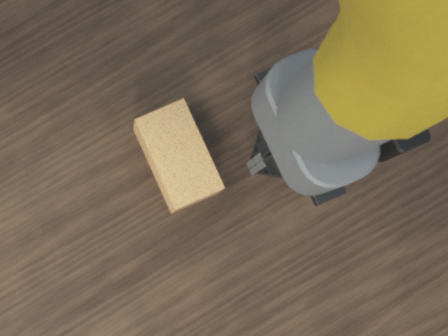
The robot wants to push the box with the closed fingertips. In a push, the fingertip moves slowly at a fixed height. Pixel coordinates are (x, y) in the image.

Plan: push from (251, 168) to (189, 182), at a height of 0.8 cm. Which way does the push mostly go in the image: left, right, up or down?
left

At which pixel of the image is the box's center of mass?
(177, 157)

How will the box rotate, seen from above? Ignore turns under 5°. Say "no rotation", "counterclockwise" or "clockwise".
clockwise
